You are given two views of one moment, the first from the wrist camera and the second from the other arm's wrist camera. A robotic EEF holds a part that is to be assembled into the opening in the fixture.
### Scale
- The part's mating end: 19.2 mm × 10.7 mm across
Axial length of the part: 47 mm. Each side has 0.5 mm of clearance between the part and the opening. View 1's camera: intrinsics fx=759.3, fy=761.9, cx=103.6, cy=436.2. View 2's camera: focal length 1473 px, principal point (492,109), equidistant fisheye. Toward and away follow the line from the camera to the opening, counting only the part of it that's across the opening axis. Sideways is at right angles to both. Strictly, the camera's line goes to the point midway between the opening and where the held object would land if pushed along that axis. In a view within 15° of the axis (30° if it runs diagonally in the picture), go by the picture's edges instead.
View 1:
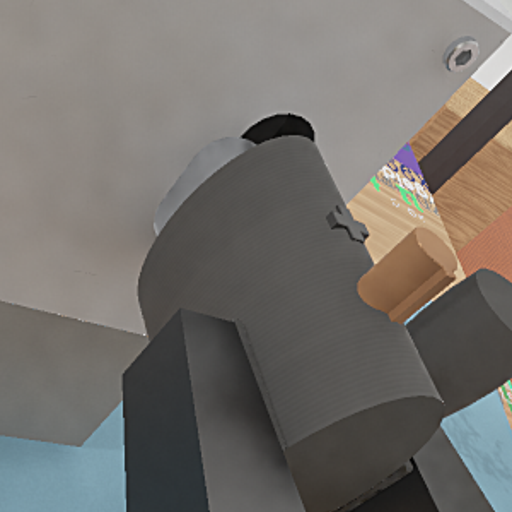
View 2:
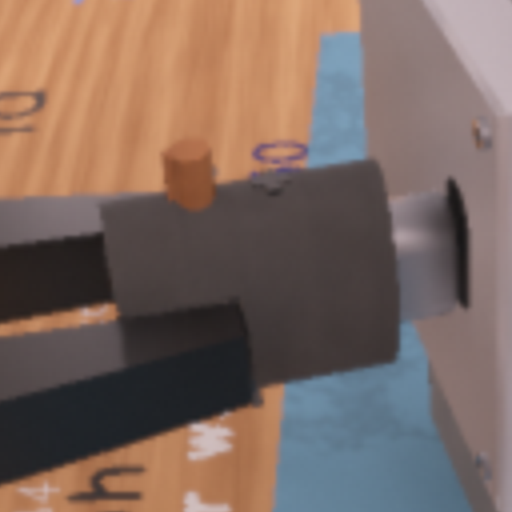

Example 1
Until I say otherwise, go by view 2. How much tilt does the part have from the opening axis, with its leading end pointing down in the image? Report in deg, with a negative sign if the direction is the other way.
0
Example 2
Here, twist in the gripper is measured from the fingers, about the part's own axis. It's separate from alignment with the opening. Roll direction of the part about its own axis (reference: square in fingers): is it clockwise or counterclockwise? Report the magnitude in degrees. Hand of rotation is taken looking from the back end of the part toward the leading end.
0 deg
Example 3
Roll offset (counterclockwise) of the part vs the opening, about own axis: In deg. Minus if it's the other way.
0
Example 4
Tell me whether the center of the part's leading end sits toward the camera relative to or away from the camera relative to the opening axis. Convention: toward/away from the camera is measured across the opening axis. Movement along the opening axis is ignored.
away
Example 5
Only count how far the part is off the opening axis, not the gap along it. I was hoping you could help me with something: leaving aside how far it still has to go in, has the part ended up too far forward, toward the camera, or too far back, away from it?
back
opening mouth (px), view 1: (253,175)
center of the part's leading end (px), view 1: (206,191)
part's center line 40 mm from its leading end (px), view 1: (291,430)
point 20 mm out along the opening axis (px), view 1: (296,281)
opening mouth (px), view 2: (457,244)
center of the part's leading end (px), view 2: (447,252)
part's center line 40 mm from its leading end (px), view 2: (166,302)
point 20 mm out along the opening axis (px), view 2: (314,270)
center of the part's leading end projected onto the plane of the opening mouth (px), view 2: (448,251)
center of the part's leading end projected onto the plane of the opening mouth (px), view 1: (205,190)
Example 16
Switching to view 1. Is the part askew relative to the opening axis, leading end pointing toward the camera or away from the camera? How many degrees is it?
0 deg
